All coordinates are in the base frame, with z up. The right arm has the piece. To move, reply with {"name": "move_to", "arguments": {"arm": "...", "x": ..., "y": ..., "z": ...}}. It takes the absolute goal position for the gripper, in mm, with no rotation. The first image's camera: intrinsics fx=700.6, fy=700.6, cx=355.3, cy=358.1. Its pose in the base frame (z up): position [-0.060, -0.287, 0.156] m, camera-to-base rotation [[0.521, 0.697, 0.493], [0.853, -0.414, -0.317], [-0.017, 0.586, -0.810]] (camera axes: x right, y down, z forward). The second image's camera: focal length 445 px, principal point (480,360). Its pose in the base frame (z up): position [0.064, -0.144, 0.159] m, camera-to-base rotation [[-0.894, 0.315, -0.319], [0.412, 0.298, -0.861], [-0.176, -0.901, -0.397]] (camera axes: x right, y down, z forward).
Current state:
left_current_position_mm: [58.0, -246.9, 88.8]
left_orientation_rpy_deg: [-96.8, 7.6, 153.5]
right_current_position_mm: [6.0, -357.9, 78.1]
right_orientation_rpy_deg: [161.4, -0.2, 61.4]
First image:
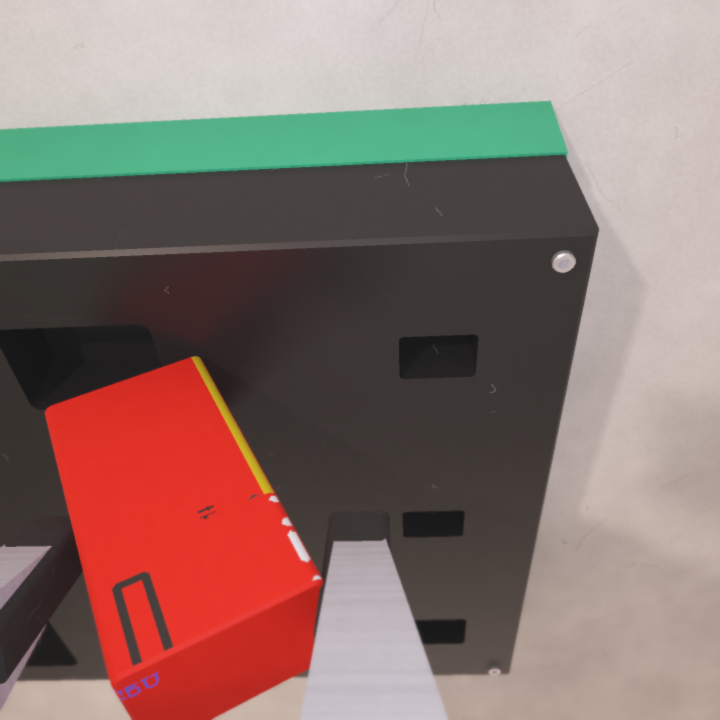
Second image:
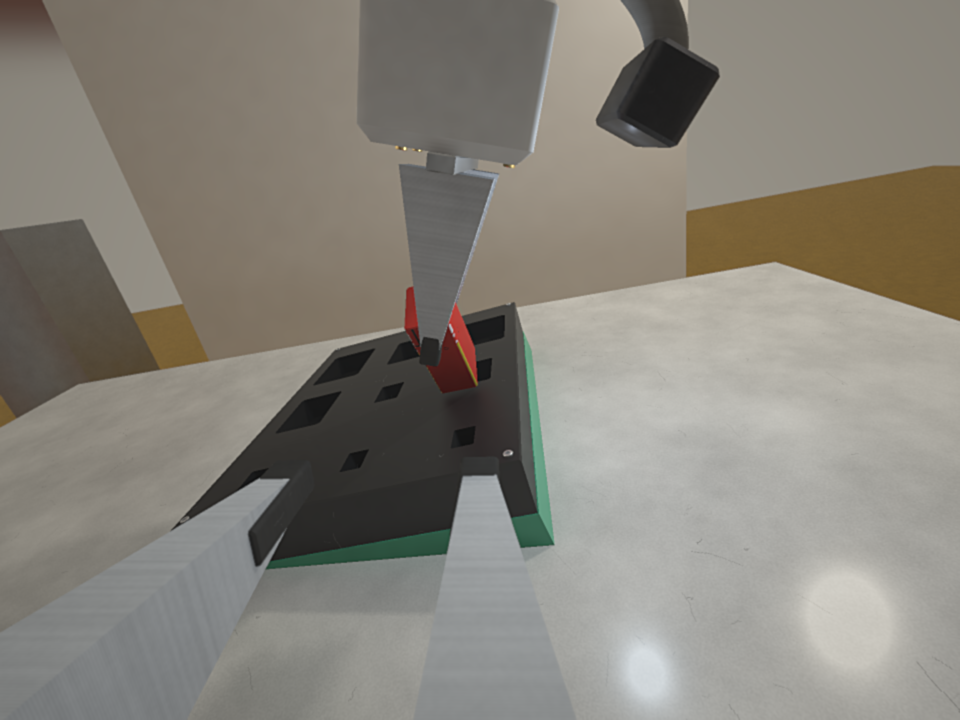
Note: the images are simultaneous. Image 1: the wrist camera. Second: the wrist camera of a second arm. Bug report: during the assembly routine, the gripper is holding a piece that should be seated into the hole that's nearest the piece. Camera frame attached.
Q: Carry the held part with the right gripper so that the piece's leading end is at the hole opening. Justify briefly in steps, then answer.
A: Now at [6.0, -357.9, 78.1]
Move by [-11.4, -6.1, -7.5]
x: 6.0 - 11.4 = -5.4
y: -357.9 - 6.1 = -364.0
z: 78.1 - 7.5 = 70.6
Answer: {"name": "move_to", "arguments": {"arm": "right", "x": -5.4, "y": -364.0, "z": 70.6}}
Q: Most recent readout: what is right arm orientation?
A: [161.4, -0.2, 61.4]
